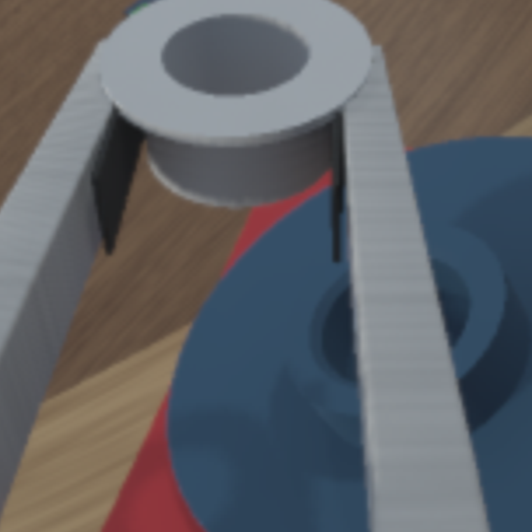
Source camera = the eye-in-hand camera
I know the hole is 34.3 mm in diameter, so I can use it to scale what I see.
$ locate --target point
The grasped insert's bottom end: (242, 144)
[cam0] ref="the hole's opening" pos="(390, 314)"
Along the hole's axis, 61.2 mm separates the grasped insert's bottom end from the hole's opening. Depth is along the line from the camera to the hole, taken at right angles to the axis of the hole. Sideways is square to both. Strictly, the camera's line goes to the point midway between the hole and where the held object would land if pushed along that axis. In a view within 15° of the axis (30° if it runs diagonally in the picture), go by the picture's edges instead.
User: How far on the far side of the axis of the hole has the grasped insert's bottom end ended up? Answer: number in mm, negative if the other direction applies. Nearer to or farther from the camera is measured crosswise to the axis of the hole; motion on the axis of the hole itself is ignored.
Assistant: -3.1

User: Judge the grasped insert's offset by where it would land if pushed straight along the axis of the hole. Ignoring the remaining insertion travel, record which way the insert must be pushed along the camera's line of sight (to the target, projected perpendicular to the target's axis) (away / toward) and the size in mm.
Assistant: Away, 3.1 mm

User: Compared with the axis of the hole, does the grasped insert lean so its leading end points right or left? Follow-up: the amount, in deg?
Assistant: left, 23 degrees

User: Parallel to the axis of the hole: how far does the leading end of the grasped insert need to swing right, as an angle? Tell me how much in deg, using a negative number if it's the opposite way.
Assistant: +23

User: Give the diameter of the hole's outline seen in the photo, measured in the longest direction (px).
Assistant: 160 px

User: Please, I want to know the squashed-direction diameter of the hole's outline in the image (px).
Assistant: 115 px

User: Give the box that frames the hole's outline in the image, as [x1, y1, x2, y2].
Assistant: [317, 252, 466, 380]

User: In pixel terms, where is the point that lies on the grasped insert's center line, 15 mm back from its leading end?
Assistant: (237, 75)

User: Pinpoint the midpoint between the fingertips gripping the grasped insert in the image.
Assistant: (241, 81)

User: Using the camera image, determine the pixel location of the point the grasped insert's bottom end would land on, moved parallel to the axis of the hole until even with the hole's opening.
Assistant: (377, 335)
